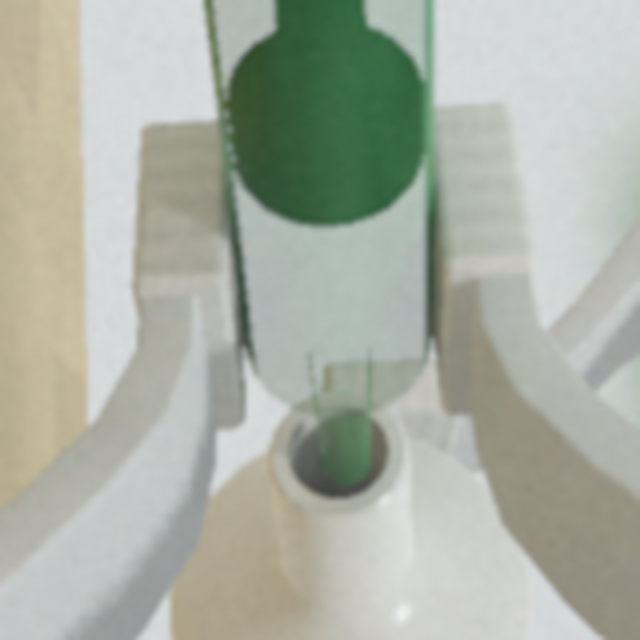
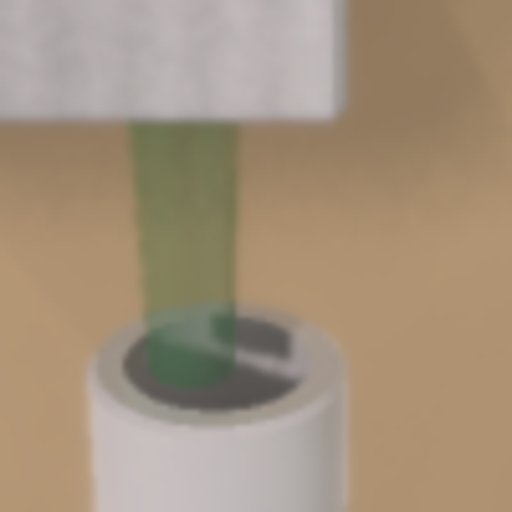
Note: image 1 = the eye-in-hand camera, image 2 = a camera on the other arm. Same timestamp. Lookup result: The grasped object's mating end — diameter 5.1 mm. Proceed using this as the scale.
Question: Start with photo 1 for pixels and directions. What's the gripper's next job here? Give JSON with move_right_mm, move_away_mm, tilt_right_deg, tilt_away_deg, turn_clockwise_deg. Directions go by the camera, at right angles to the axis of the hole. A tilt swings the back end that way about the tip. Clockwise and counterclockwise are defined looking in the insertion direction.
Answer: {"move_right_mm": -0.6, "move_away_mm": 1.2, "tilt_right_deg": 0, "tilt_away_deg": 0, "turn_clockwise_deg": 0}
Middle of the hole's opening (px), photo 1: (338, 451)
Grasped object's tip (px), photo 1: (346, 462)
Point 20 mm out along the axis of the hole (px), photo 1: (328, 317)
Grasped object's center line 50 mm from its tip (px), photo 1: (323, 66)
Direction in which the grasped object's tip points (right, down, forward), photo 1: [0.03, 0.75, 0.67]
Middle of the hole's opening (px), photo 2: (217, 361)
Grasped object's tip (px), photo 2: (191, 365)
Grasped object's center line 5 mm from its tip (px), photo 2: (188, 271)
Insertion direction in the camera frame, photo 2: [0.01, 0.85, 0.53]
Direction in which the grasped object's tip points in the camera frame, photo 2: [0.01, 0.85, 0.53]
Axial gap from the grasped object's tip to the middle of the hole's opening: 0.0002 m
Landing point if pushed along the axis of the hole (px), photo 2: (191, 368)
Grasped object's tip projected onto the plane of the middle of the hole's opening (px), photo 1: (346, 463)

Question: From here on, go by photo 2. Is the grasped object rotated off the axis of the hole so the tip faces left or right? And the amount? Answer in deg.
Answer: 0 degrees
